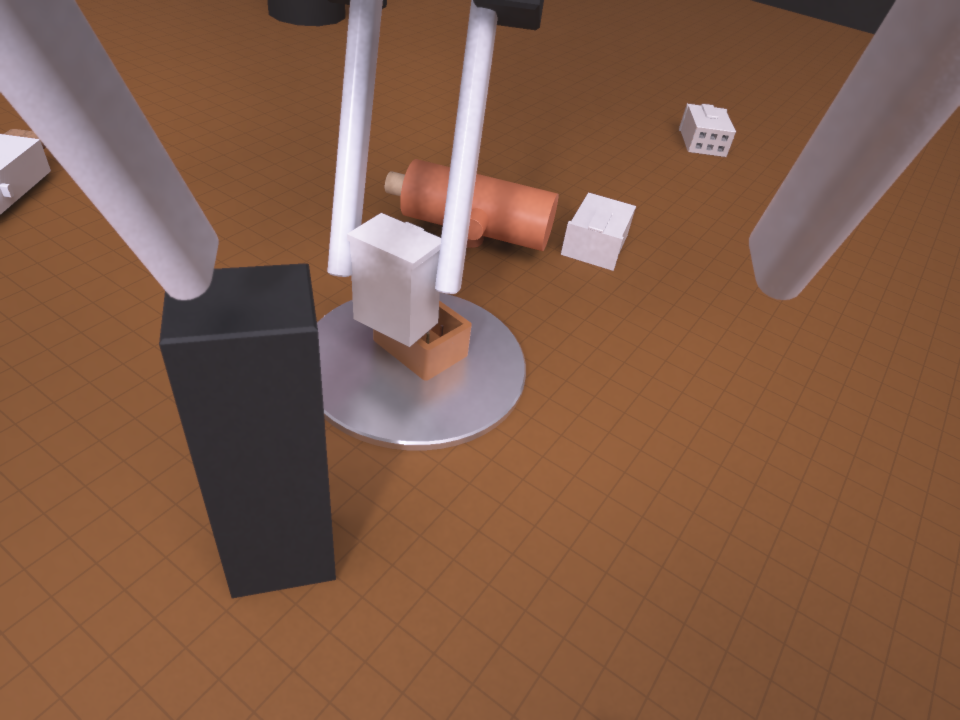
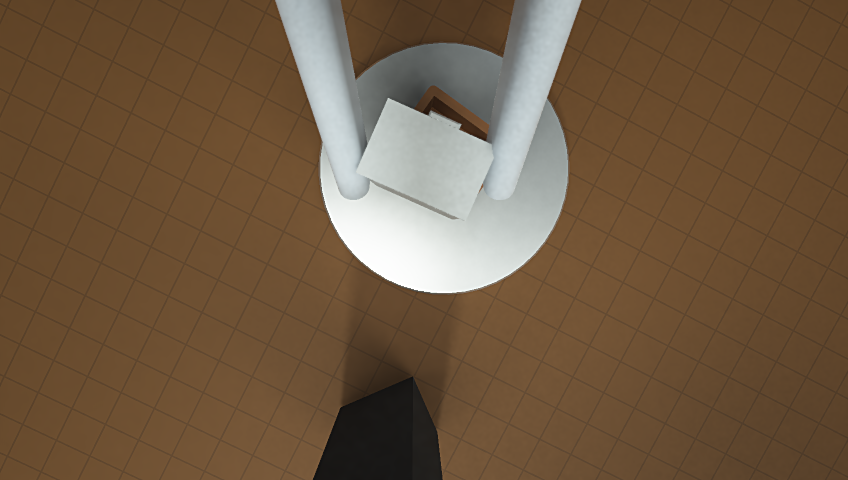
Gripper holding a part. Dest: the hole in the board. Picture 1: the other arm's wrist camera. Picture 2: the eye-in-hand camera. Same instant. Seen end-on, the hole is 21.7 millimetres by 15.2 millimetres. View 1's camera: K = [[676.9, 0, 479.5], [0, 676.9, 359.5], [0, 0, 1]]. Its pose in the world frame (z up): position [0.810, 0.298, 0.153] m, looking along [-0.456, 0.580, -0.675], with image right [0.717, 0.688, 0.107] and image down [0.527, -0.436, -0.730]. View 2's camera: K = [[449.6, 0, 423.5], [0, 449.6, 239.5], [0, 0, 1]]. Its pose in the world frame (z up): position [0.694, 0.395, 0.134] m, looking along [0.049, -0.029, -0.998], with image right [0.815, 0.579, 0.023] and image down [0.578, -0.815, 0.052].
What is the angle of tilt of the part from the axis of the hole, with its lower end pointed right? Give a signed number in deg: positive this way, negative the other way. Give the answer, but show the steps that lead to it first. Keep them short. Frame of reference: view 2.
Lower end at [426, 176]
20 mm back along its center line: [426, 166]
If it were straight, that would be at [428, 168]
The difference has a component of 2.2 px left
At about 4.8 px/mm, that's 2.2 / 4.8 = 0.5 mm
Its top leans asin(0.5 / 20) = 1° that way, so its lower end points right
Answer: 1

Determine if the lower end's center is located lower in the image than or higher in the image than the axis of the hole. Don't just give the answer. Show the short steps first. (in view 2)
Lower end at [426, 176], hole at [451, 144]
Gap along the axis ≈ 3.2 mm
Pushed straight in, it lands at [425, 177]
Its miss has a component of 33.1 px toward the bottom of the picture
Scale that way ≈ 3.88 px/mm
Offset = 33.1 / 3.88 = 8.5 mm
Answer: lower

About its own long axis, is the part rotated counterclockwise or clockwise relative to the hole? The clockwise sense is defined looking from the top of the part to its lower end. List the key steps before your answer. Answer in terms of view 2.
Across its lower end, its midline runs from [388, 159] to [464, 193]
Matched to the hole, that would run from [392, 152] to [460, 200]
So it's rolled about 11° counterclockwise
Answer: counterclockwise

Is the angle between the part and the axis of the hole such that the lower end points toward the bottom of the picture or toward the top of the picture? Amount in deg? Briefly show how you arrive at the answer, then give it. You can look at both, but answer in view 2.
Lower end at [426, 176]
20 mm back along its center line: [426, 166]
If it were straight, that would be at [428, 168]
The difference has a component of 1.5 px toward the top of the picture
At about 4.83 px/mm, that's 1.5 / 4.83 = 0.3 mm
Its top leans asin(0.3 / 20) = 1° that way, so its lower end points toward the bottom of the picture
Answer: down, 1 degree

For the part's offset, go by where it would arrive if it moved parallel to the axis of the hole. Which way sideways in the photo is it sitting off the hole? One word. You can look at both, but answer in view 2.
left

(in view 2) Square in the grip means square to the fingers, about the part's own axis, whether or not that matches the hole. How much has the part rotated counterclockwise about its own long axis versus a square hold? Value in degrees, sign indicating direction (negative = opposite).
-24
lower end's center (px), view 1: [396, 321]
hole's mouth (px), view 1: [422, 316]
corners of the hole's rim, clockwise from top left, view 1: [381, 308], [417, 290], [463, 323], [428, 344]
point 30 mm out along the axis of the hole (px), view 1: [427, 235]
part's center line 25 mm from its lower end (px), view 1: [396, 251]
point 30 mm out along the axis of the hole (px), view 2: [464, 119]
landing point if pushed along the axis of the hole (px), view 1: [395, 329]
